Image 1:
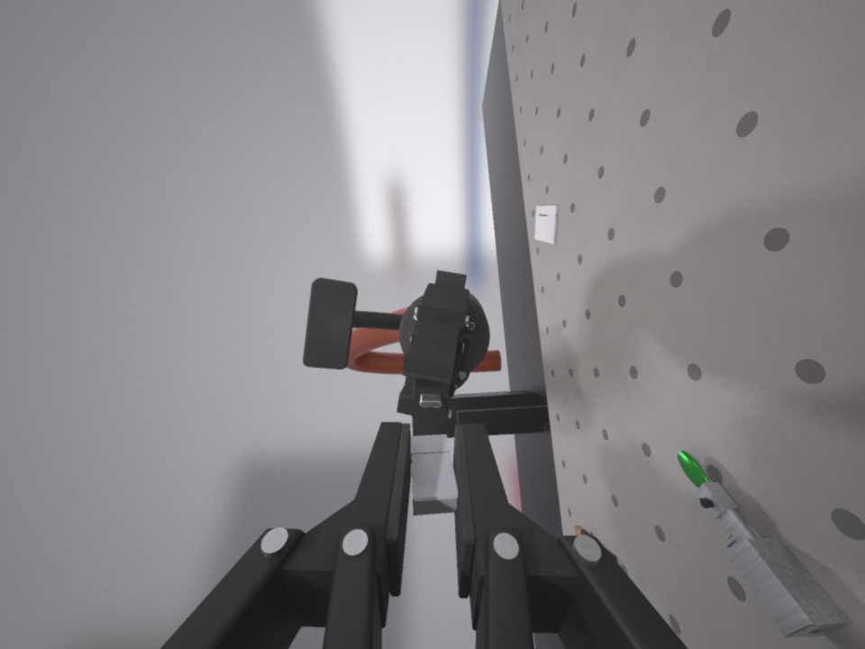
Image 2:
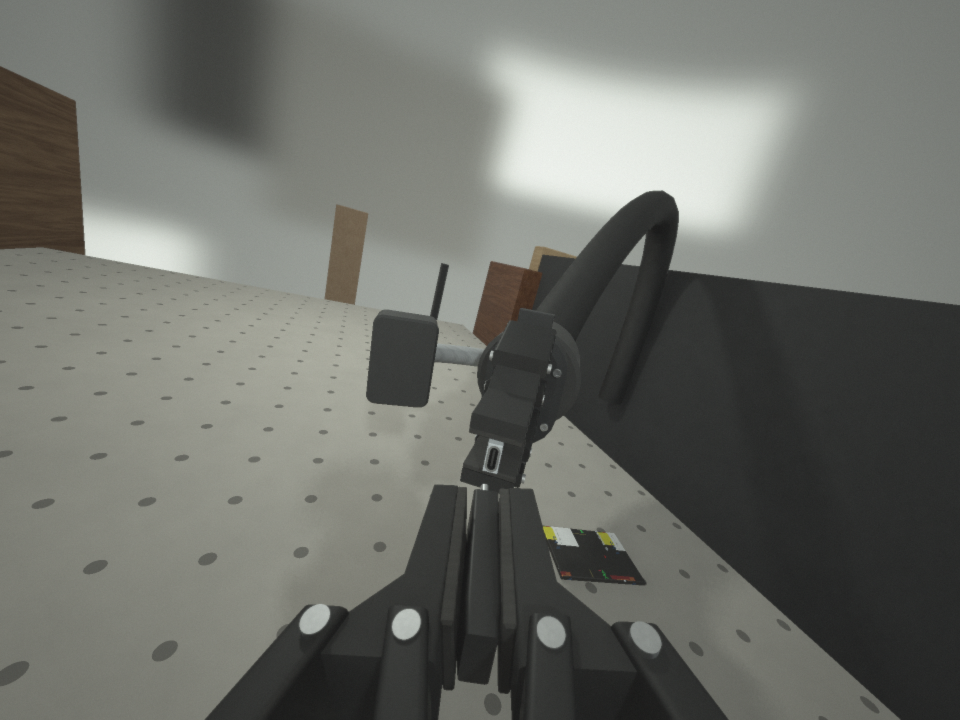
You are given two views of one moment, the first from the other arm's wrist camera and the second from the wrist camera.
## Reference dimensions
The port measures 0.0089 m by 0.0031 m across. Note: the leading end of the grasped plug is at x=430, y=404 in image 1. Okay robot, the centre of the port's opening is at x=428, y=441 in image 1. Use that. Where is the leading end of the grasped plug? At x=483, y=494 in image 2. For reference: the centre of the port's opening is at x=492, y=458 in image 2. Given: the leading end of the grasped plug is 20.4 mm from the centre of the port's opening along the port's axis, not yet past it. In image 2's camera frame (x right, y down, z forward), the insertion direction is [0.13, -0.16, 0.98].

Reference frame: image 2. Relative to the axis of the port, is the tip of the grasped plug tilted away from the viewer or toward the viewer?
Toward

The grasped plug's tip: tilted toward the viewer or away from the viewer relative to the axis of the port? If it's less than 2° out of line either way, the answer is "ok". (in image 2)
Toward

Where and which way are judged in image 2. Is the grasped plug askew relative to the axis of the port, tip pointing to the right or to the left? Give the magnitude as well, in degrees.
Left, 7°

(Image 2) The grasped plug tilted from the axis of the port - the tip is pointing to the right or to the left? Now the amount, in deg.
Left, 7°

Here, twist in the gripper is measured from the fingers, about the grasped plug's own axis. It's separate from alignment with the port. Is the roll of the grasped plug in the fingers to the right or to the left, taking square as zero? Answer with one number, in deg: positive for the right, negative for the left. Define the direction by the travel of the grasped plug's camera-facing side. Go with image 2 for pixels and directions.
+7

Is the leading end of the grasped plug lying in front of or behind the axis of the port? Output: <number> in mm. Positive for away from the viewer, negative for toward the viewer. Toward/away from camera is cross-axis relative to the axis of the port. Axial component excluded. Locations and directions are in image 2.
+2
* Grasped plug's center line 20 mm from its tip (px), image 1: x=431, y=384
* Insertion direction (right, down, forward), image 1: [0.09, 0.31, -0.95]
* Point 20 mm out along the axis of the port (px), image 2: x=486, y=487
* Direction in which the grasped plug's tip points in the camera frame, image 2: [0.03, -0.28, 0.96]
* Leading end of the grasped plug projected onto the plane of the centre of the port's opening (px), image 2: x=489, y=464
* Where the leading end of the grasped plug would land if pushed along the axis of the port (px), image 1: x=435, y=439

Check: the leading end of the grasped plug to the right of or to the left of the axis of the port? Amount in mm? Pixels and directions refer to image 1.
Right, 2 mm

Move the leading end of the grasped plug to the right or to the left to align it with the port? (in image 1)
Left
